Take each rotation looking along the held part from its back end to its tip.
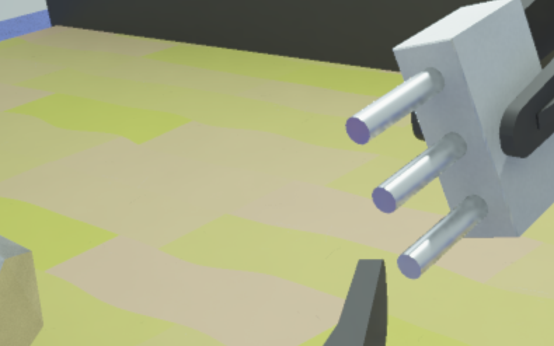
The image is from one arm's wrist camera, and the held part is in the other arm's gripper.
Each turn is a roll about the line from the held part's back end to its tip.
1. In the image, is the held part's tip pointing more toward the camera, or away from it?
Toward

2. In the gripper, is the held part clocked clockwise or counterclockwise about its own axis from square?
Clockwise
